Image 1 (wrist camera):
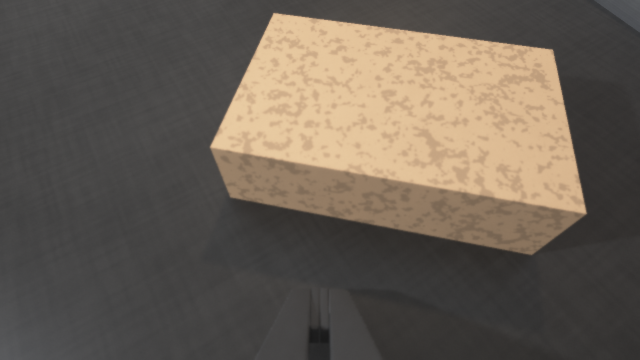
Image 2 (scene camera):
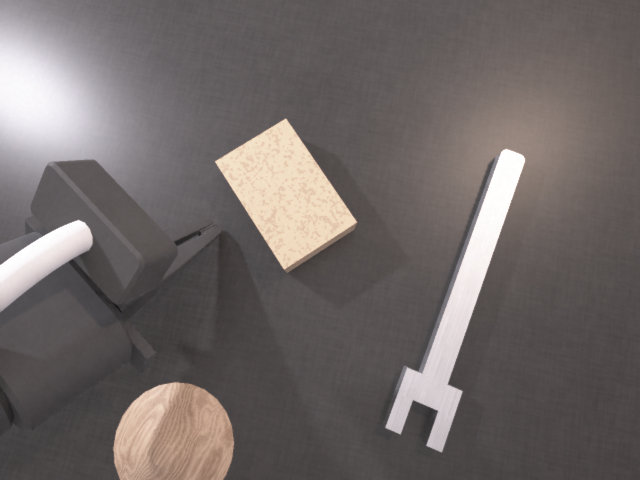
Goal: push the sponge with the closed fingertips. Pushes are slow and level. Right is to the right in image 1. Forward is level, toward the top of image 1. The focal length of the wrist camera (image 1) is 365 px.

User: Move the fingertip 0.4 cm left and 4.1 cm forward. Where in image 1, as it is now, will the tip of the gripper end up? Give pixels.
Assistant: (308, 163)

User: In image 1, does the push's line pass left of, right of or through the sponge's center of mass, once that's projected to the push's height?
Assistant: Left of it

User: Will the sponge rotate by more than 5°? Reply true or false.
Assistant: true
